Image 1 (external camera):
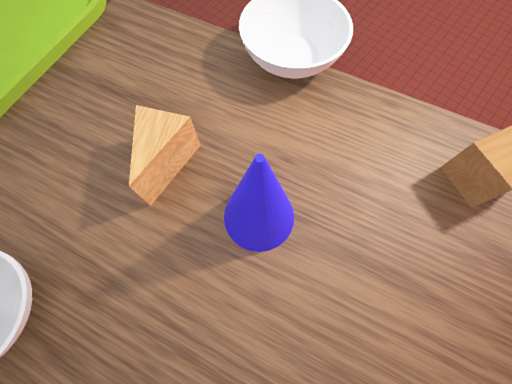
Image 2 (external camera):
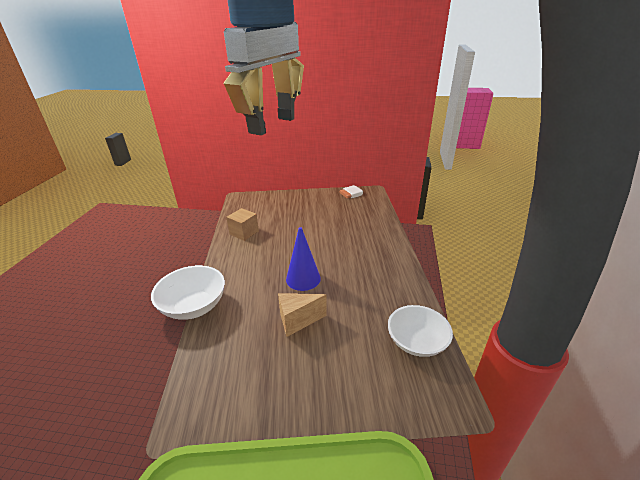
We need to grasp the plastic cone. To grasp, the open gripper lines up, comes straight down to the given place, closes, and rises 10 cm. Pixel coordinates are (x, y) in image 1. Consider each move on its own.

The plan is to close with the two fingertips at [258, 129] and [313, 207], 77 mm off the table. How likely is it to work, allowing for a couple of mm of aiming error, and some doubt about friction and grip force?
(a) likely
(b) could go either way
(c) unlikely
c

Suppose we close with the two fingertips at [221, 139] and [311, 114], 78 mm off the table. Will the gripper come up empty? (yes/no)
yes

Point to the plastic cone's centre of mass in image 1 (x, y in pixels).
[259, 205]

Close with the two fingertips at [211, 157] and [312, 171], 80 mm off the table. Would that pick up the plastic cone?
Yes

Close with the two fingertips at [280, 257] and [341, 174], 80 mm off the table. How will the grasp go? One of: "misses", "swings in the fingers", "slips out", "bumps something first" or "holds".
misses

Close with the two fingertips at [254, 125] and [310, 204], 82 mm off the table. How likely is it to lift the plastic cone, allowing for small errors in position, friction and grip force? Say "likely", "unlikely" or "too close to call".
too close to call

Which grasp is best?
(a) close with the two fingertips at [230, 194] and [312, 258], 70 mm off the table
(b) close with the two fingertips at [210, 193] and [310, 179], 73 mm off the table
(b)

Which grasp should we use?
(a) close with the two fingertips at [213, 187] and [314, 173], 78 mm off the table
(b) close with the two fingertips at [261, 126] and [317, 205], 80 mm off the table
(a)

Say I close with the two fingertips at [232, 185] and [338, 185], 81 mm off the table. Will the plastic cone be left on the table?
No

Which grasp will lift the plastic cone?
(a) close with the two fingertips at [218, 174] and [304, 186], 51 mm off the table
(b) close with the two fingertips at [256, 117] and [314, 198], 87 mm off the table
(a)
